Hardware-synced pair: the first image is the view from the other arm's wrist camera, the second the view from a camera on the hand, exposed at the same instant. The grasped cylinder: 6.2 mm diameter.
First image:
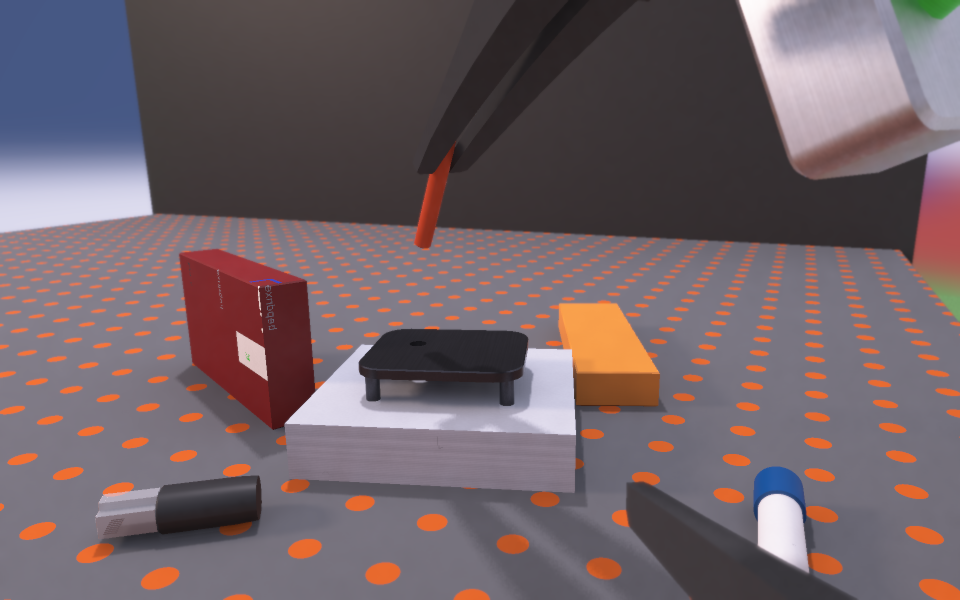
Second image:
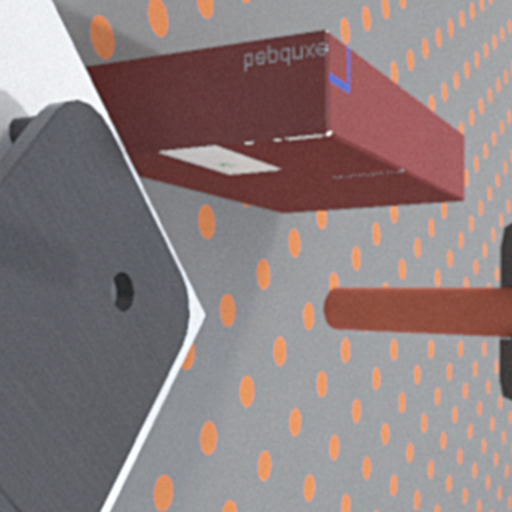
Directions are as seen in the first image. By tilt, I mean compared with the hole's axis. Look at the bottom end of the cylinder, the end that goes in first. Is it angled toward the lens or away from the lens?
away

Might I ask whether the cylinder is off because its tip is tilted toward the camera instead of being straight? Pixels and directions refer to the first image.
No

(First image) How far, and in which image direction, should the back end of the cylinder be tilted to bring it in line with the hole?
14° to the left

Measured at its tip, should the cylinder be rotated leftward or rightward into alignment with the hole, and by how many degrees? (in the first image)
Rightward, 14°

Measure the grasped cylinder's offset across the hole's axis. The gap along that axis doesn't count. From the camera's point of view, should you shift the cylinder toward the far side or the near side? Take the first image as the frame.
The near side

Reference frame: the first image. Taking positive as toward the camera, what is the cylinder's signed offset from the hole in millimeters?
-2 mm
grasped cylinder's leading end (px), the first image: (422, 245)
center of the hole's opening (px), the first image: (418, 343)
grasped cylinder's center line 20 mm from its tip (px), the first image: (434, 194)
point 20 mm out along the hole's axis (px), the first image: (416, 291)
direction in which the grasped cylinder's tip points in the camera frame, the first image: [-0.25, 0.85, 0.47]
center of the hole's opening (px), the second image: (122, 291)
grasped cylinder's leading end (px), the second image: (335, 308)
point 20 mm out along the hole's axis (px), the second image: (233, 287)
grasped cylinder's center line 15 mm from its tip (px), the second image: (417, 310)
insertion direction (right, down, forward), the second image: [-0.91, -0.02, 0.41]
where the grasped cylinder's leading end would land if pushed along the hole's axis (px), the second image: (123, 313)
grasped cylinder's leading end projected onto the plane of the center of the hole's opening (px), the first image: (425, 341)
